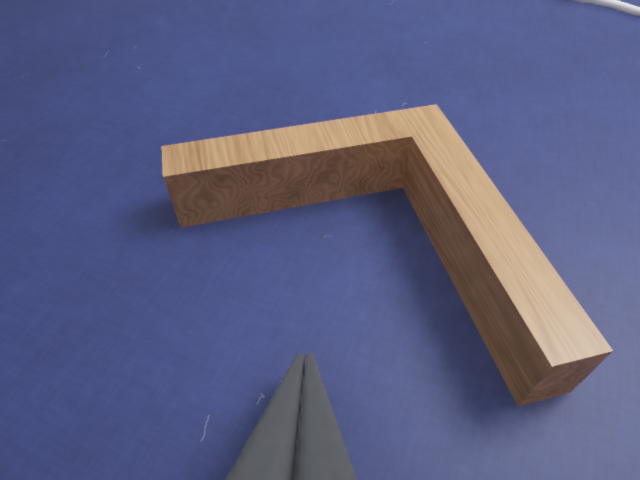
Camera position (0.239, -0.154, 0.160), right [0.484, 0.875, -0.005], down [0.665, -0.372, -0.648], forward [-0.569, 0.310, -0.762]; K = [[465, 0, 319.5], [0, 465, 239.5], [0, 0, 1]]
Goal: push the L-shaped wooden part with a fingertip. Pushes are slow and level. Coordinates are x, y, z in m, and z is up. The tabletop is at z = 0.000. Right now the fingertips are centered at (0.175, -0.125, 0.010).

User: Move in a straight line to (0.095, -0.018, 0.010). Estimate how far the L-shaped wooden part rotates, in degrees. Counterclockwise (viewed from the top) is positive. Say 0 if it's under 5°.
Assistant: 0

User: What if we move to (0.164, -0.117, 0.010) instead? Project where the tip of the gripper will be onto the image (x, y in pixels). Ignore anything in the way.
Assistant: (310, 334)
